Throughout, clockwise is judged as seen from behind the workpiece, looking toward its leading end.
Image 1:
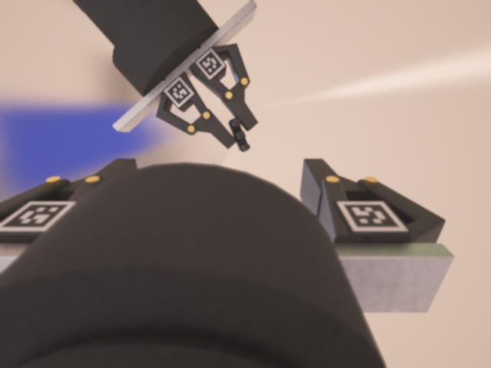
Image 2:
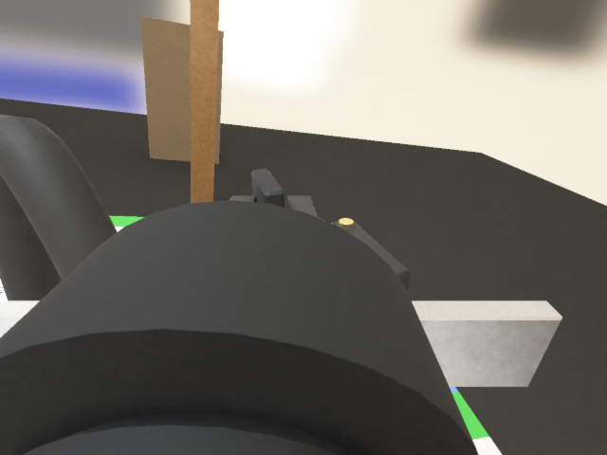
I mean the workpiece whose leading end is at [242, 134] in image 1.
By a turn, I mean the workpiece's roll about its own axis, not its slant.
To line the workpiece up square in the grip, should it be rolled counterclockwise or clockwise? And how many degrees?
18° clockwise
